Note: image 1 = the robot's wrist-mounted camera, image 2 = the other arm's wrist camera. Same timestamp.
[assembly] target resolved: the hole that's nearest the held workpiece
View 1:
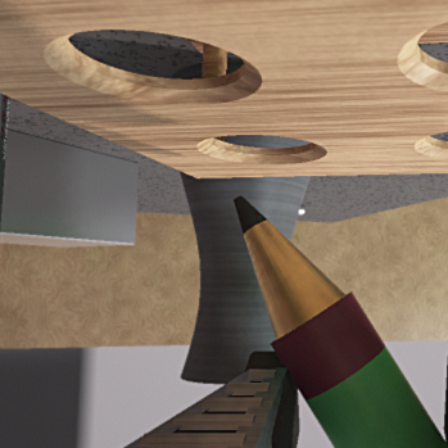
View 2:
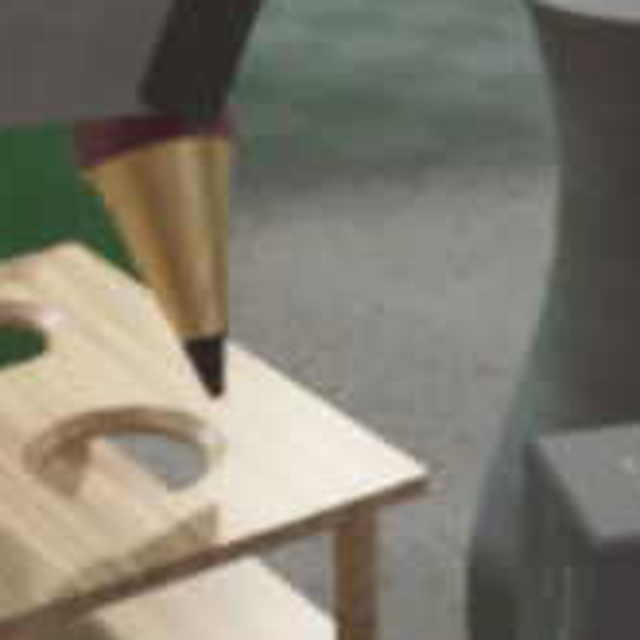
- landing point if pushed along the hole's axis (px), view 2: (220, 458)
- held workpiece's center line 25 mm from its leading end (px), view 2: (164, 174)
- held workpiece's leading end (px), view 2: (217, 399)
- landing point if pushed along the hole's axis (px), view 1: (238, 161)
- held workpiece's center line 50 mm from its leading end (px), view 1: (377, 423)
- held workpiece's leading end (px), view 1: (237, 198)
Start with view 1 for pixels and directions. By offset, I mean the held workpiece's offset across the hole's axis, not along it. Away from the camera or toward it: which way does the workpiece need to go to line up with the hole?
toward
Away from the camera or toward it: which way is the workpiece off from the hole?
away
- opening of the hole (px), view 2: (124, 452)
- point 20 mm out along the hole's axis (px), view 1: (260, 263)
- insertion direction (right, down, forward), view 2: [0.10, 0.89, 0.44]
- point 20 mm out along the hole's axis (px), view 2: (111, 284)
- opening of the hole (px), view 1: (263, 151)
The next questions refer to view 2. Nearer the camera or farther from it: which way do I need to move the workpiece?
Farther from it.
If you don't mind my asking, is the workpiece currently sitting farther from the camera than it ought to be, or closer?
closer
